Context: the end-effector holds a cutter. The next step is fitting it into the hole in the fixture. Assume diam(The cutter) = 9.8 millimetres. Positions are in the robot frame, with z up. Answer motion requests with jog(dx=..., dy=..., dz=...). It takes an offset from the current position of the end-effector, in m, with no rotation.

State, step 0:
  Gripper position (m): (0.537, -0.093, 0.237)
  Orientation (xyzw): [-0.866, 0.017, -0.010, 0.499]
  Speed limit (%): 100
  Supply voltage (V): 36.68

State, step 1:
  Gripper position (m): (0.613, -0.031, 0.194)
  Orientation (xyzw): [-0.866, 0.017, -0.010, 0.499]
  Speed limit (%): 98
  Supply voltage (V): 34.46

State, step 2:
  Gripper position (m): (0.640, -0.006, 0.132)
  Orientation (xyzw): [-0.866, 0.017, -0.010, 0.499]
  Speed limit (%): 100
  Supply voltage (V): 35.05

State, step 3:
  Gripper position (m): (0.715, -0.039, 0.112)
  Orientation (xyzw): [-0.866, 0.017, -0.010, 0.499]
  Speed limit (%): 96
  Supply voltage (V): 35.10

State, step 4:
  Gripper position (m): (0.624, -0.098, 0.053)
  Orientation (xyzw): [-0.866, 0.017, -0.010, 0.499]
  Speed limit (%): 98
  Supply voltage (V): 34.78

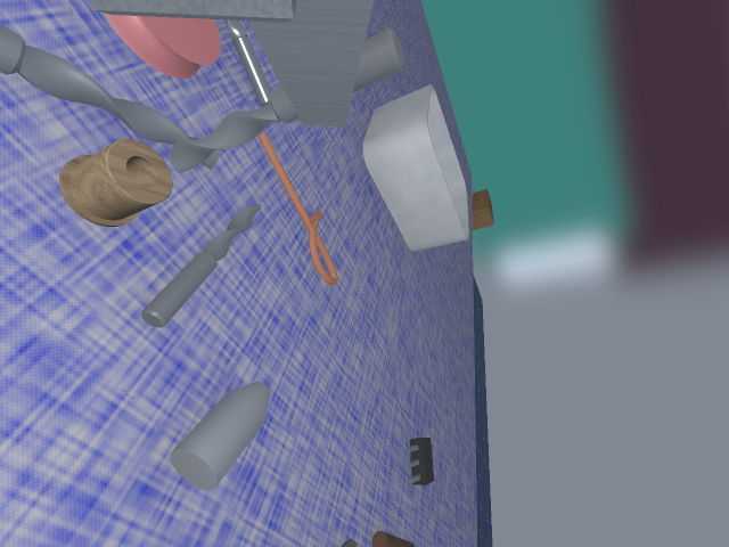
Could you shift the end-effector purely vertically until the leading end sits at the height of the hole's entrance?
jog(dx=0.000, dy=0.000, dz=-0.007)
